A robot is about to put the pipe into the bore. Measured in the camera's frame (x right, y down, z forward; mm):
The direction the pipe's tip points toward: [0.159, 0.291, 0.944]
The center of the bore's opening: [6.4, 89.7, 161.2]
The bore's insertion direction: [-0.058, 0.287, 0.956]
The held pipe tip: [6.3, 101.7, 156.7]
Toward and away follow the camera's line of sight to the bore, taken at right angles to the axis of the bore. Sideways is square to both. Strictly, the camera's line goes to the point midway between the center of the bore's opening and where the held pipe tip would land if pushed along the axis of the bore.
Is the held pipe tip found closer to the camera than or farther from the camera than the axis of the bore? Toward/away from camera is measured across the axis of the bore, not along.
farther

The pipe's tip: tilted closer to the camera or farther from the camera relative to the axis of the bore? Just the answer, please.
farther

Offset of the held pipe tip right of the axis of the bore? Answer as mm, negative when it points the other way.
-4.6

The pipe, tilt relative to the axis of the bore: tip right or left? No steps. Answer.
right
